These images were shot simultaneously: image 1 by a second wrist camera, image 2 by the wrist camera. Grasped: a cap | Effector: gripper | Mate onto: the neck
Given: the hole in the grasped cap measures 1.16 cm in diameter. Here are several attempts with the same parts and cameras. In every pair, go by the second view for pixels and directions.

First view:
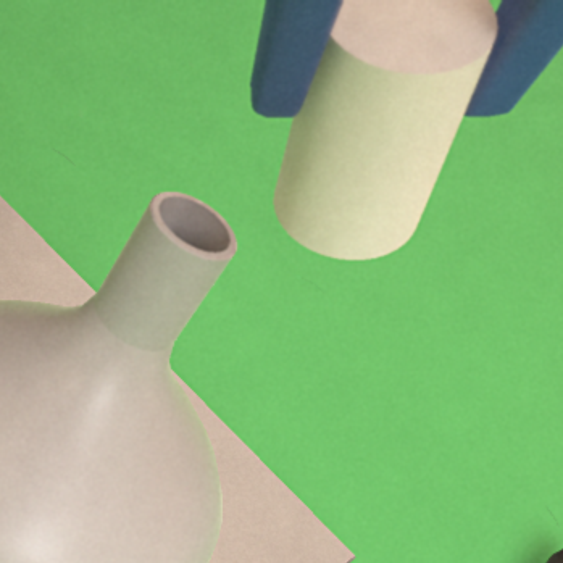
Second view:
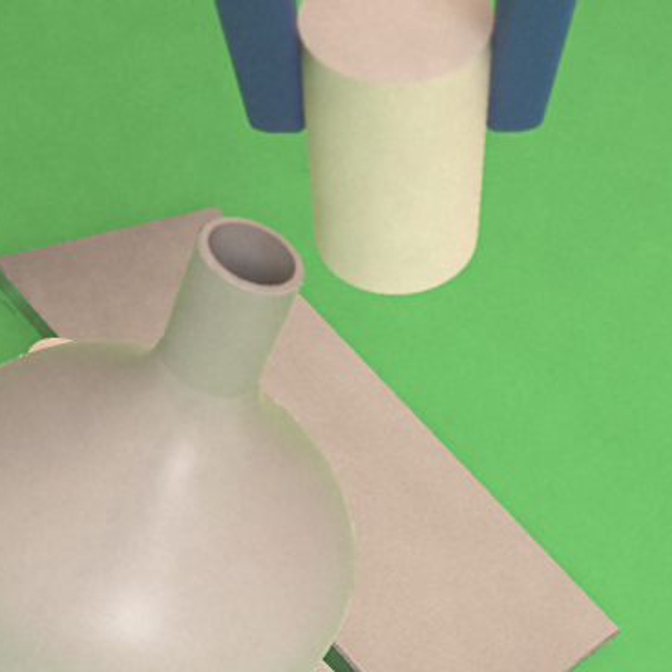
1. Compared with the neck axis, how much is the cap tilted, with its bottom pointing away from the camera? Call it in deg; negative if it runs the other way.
15
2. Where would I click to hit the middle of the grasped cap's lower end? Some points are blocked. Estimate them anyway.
(395, 235)
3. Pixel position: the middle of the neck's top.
(252, 253)
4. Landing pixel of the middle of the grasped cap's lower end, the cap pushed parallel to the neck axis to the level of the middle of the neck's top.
(349, 329)
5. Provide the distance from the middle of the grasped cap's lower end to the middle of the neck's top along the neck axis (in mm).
11.4 mm

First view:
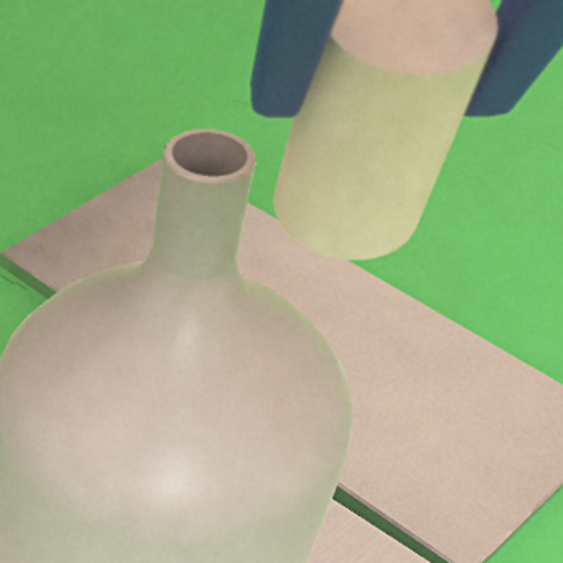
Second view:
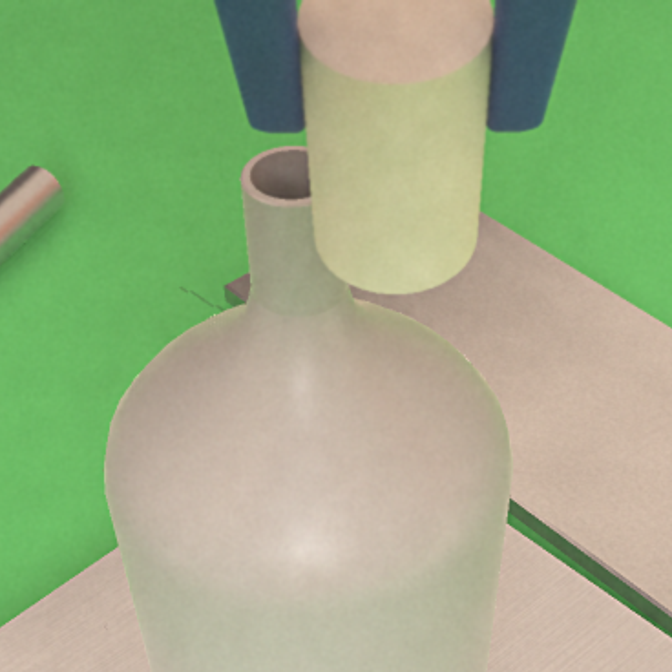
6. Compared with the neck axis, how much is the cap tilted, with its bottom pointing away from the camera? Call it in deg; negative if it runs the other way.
9
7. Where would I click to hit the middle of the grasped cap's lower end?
(395, 235)
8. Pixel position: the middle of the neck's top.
(292, 174)
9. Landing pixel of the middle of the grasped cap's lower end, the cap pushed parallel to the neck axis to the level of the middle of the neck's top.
(394, 304)
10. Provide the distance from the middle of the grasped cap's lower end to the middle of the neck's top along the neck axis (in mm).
7.6 mm

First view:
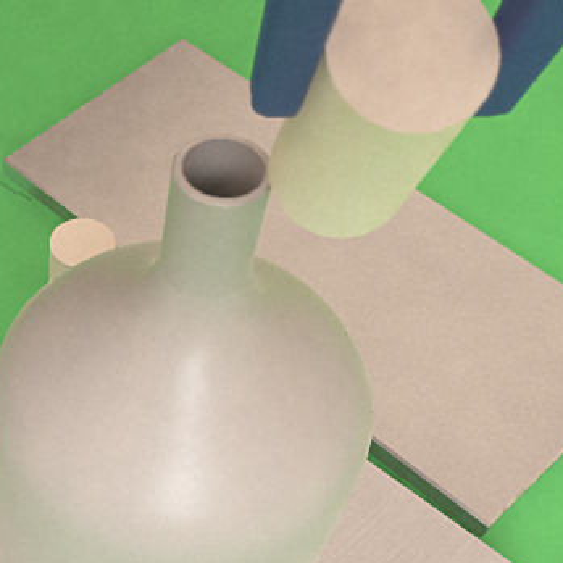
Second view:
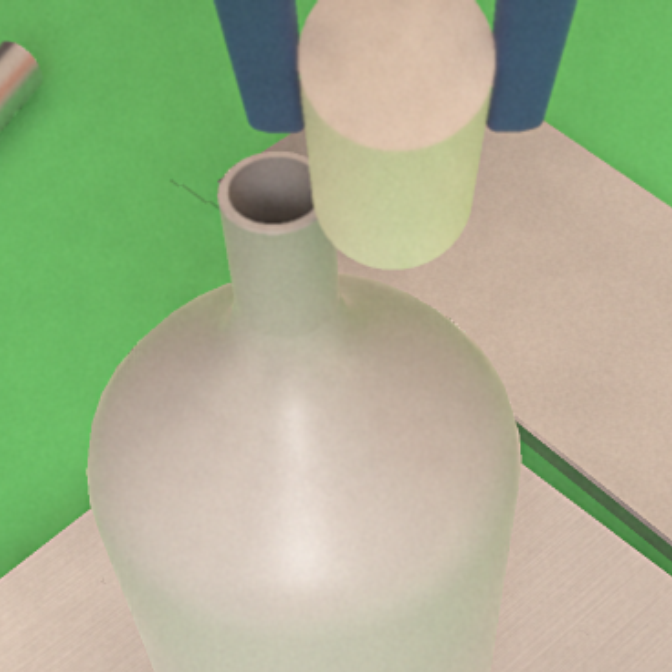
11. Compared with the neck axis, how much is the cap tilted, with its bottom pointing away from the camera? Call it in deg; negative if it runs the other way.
21
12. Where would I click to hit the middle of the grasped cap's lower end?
(392, 194)
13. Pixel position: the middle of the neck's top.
(275, 190)
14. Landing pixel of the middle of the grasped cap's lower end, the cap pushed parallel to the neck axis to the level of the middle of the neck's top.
(392, 217)
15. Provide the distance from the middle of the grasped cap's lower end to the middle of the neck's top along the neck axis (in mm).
2.7 mm
